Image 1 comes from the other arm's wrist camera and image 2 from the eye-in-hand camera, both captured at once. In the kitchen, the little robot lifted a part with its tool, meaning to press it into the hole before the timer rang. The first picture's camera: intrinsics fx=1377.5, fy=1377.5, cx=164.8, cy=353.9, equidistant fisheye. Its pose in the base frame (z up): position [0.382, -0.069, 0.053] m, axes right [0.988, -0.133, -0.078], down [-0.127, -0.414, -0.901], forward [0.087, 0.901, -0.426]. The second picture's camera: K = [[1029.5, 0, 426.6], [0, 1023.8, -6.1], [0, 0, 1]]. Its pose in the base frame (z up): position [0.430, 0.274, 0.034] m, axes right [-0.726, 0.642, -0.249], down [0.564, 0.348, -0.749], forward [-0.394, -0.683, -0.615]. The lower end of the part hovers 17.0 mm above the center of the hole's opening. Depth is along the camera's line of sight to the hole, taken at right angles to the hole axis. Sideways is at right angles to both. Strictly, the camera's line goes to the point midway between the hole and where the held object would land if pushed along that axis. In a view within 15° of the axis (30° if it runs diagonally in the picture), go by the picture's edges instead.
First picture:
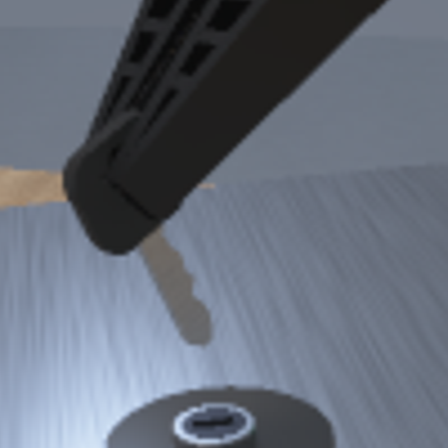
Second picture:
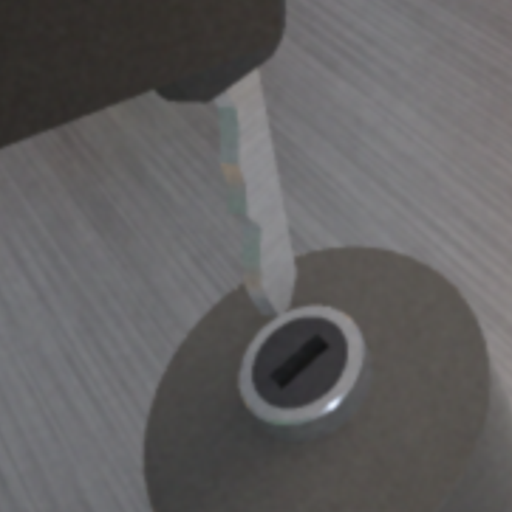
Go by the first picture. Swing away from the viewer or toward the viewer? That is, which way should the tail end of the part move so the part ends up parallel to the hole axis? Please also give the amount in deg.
away, 15.2°
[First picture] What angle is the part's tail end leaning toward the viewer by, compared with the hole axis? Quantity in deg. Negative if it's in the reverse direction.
15.2
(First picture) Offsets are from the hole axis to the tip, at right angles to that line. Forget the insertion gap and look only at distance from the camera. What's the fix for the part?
Move it toward the camera.
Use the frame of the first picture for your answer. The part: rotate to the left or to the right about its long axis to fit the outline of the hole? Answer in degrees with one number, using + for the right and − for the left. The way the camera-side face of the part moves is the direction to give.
-30.8
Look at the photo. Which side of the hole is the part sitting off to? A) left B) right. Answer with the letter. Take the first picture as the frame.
A
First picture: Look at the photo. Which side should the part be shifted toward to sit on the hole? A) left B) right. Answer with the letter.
B
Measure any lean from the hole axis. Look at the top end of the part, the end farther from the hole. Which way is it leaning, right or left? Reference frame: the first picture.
Left
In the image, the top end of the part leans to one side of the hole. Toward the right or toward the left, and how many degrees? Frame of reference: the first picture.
Toward the left, 17.4°
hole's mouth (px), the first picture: [213, 423]
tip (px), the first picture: [205, 341]
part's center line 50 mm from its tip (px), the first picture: [111, 152]
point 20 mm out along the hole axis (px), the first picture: [207, 337]
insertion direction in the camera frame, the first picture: [0.08, 0.90, 0.43]
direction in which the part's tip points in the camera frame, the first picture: [0.37, 0.70, 0.61]
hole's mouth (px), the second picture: [299, 361]
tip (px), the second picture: [275, 310]
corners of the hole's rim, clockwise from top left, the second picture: [269, 376], [317, 332], [330, 346], [281, 390]
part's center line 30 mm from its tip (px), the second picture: [231, 85]
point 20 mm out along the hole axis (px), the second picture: [247, 276]
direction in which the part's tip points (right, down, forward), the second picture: [0.12, 0.95, 0.29]
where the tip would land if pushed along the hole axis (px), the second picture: [319, 381]
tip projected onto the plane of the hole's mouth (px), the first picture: [210, 413]
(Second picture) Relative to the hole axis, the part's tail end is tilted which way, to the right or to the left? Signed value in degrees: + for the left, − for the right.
-16.9
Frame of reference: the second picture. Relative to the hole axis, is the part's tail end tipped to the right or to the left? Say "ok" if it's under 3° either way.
right
